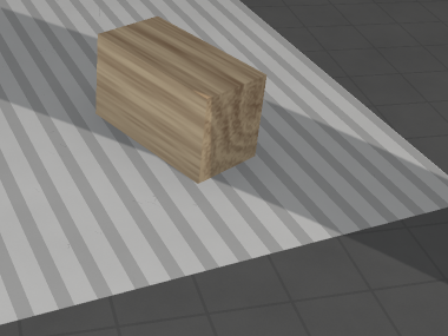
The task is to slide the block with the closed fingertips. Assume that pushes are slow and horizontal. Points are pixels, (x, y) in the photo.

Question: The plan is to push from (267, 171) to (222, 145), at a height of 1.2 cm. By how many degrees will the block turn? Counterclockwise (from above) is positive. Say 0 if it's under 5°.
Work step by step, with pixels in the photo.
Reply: In the photo, it goes mostly left.
The center of mass is at (176, 95). Projected to the push's height, it's at (174, 118).
The push's line passes through the center of mass.
Pushing left, through the center of mass, slides it with almost no turn.
Answer: 0
